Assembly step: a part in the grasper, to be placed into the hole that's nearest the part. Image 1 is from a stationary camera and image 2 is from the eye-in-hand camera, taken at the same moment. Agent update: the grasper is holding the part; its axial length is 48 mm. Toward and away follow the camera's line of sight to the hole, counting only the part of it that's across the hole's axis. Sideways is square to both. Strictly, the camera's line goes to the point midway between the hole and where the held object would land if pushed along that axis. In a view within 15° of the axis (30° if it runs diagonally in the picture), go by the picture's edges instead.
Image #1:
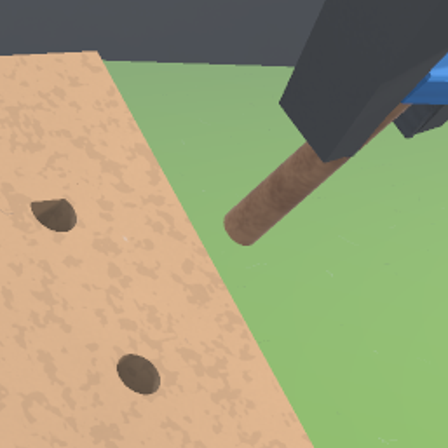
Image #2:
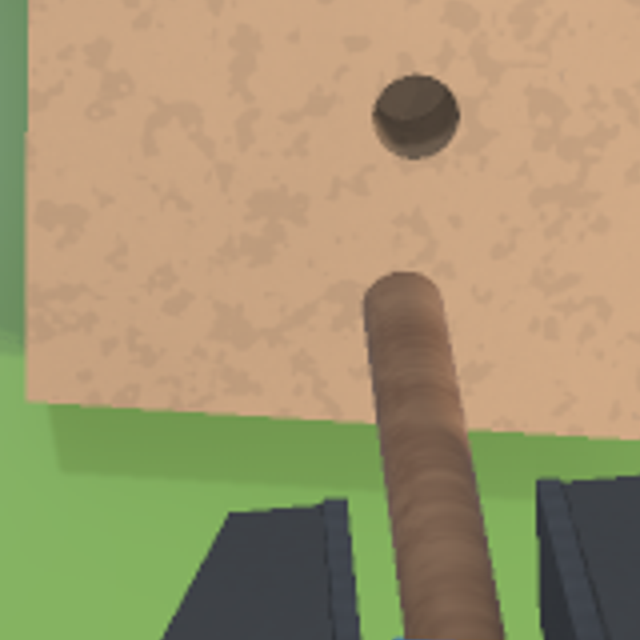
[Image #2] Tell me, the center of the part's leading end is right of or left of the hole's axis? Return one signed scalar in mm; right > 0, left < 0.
-3.9
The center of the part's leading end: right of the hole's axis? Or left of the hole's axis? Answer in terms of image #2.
Left
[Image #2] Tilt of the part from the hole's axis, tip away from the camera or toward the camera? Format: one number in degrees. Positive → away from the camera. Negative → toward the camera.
-8
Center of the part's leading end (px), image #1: (240, 228)
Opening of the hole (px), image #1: (138, 374)
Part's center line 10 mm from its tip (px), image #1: (279, 193)
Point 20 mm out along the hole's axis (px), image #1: (198, 299)
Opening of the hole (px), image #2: (416, 117)
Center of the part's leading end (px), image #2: (402, 306)
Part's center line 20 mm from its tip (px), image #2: (429, 475)
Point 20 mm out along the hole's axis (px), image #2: (435, 204)
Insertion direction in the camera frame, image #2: [-0.06, -0.56, 0.83]
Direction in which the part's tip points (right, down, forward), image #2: [-0.07, -0.66, 0.75]
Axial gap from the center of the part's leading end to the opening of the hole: 39.0 mm
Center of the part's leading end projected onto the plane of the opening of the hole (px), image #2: (370, 119)
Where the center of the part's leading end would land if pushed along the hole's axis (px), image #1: (119, 379)
